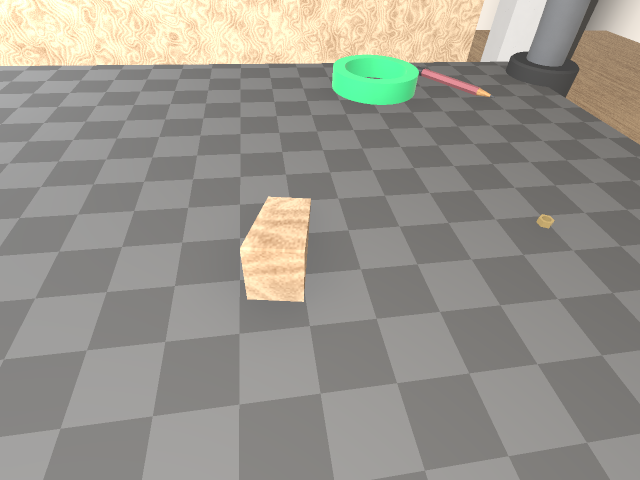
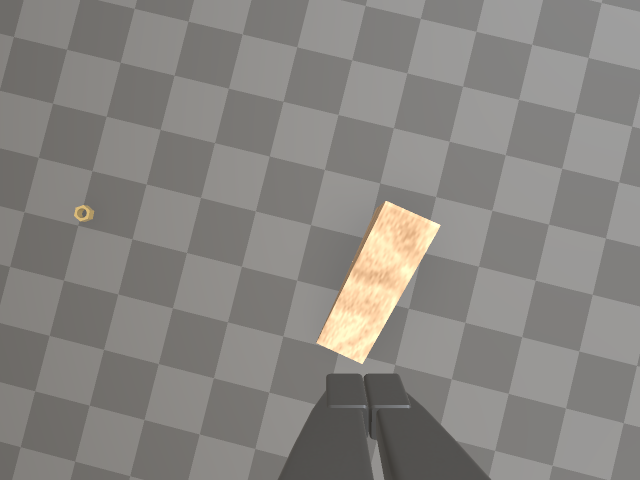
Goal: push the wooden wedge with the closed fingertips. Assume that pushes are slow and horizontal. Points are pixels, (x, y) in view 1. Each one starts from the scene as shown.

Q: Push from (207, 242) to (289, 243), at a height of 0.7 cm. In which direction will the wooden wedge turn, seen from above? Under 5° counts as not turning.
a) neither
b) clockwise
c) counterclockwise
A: b

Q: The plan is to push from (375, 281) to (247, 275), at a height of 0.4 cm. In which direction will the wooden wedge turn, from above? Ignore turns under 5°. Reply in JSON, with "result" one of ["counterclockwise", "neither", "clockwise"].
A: {"result": "clockwise"}

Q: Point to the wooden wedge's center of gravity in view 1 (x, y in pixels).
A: (280, 242)

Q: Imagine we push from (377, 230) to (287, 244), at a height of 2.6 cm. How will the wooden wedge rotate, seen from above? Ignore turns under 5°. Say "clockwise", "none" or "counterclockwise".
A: clockwise

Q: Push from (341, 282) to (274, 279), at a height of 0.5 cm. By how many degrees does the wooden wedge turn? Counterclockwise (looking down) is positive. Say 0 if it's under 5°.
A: -40

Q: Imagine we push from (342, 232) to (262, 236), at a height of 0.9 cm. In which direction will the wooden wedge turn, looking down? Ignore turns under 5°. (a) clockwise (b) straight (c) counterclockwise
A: c

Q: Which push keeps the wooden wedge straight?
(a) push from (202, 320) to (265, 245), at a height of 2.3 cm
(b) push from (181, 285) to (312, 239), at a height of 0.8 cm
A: (a)
